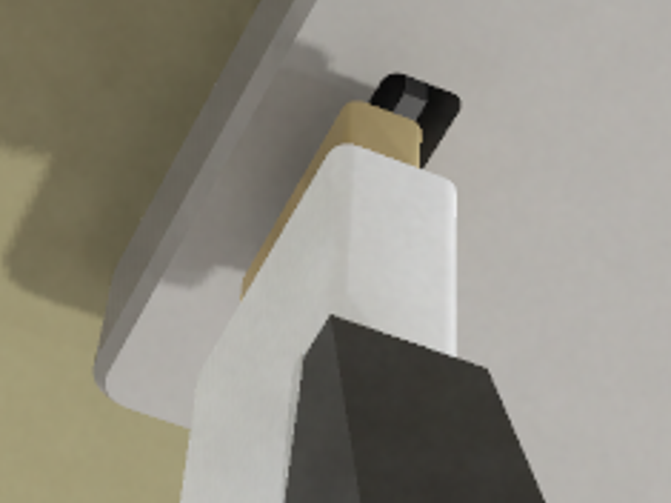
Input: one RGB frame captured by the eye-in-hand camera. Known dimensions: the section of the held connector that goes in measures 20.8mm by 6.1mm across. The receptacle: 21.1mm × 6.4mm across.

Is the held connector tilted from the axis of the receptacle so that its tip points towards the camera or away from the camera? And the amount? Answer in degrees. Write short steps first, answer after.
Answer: If it were straight, the held connector would be seen about 43° from end-on
It's seen about 43° from end-on
Its tail end leans 43 - 43 = 0°
Answer: 0°
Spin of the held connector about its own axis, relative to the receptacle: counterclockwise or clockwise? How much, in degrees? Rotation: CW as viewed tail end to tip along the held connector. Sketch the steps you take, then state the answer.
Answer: Across its tip, its midline runs from (291, 193) to (366, 219)
Matched to the receptacle, that would run from (291, 193) to (366, 219)
So it's rolled about 0°
Answer: 0°
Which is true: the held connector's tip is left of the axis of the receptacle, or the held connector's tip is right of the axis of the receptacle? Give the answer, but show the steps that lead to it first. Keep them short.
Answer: Tip at (329, 206), receptacle at (368, 181)
Gap along the axis ≈ 2.5 mm
Pushed straight in, it lands at (331, 183)
Its miss has a component of 36.6 px left
Scale that way ≈ 13.28 px/mm
Offset = 36.6 / 13.28 = 2.8 mm
Answer: left
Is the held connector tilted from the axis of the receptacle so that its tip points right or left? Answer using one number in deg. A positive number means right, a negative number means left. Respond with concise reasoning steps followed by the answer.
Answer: Tip at (329, 206)
10 mm back along its center line: (321, 304)
If it were straight, that would be at (319, 305)
The difference has a component of 1.9 px right
At about 14.25 px/mm, that's 1.9 / 14.25 = 0.1 mm
Its tail end leans asin(0.1 / 10) = 1° that way, so its tip points left
Answer: -1
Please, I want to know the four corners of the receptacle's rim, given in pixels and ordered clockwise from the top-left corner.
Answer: (388, 68), (467, 98), (349, 286), (274, 259)
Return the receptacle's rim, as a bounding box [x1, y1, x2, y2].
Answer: [274, 68, 467, 286]
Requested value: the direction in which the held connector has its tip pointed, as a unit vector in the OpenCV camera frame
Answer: [0.00, -0.52, 0.85]
